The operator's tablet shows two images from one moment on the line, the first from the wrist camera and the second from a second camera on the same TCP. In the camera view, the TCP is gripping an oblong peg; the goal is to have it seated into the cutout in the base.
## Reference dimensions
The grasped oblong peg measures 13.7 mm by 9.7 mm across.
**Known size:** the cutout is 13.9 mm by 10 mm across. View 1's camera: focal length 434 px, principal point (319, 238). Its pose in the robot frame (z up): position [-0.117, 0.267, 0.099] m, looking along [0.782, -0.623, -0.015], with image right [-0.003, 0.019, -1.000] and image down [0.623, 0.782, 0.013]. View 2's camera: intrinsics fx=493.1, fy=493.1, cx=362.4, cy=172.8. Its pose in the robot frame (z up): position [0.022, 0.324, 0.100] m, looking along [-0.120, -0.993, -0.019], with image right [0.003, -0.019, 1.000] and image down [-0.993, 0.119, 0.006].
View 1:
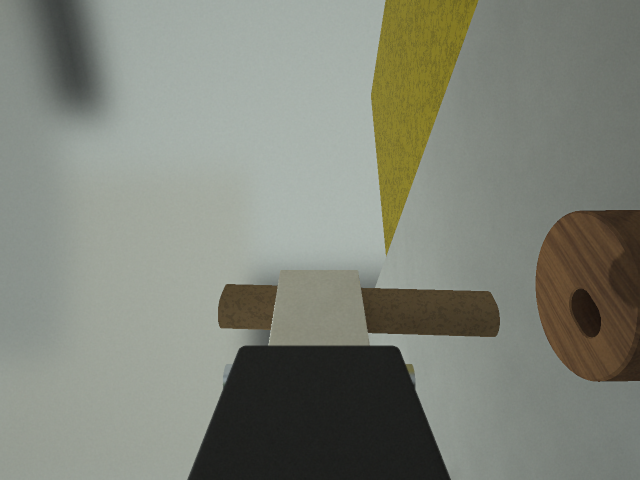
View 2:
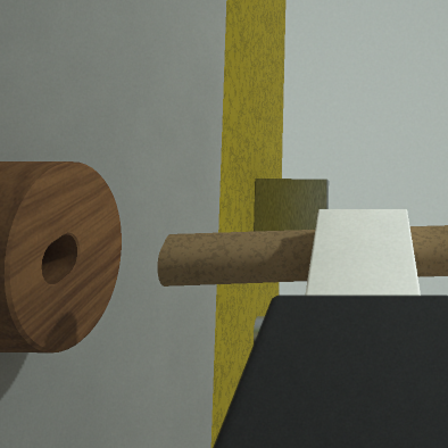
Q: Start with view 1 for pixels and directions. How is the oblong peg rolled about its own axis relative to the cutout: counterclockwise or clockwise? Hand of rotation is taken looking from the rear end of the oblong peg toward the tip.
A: Counterclockwise
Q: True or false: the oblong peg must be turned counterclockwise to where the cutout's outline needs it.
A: False
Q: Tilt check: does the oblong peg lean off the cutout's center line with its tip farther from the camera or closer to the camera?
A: Closer
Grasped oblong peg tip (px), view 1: (490, 313)
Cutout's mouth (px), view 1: (584, 312)
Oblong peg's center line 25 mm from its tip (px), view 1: (398, 310)
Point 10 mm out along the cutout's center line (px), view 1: (547, 313)
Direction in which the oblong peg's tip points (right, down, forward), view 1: [1.00, 0.02, -0.05]
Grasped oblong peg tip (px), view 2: (167, 259)
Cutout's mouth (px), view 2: (62, 258)
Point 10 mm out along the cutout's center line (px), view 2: (103, 259)
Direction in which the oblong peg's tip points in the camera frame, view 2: [-1.00, 0.03, -0.04]
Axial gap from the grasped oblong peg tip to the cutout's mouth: 25.5 mm
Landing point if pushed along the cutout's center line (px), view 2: (62, 258)
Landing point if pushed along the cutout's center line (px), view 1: (584, 312)
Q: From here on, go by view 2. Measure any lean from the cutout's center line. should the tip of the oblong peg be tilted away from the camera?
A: yes
